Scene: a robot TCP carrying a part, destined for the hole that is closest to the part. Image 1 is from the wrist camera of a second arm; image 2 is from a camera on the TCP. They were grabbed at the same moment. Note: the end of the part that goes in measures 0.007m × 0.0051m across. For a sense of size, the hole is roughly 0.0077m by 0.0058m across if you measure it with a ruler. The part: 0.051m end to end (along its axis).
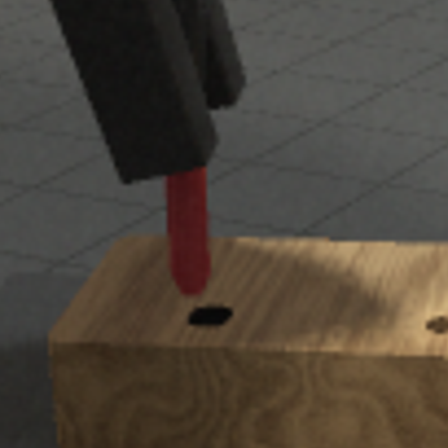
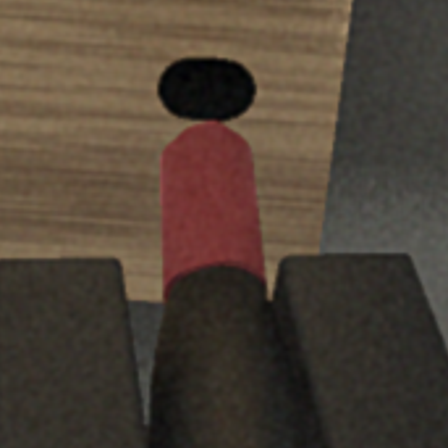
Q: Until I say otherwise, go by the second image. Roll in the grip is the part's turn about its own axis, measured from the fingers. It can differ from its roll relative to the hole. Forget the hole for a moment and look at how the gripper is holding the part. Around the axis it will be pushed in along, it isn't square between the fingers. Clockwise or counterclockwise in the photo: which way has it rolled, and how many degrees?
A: counterclockwise, 21 degrees
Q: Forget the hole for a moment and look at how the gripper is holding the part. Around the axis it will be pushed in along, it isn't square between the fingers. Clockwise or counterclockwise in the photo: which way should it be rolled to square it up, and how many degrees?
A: clockwise, 21 degrees
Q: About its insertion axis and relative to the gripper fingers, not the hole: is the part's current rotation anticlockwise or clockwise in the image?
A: anticlockwise
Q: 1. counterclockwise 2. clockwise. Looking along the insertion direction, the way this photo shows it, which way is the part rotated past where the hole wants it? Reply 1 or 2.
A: 1
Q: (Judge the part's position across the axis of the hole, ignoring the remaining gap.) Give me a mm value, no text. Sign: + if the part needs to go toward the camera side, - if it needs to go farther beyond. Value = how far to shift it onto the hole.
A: 2.4
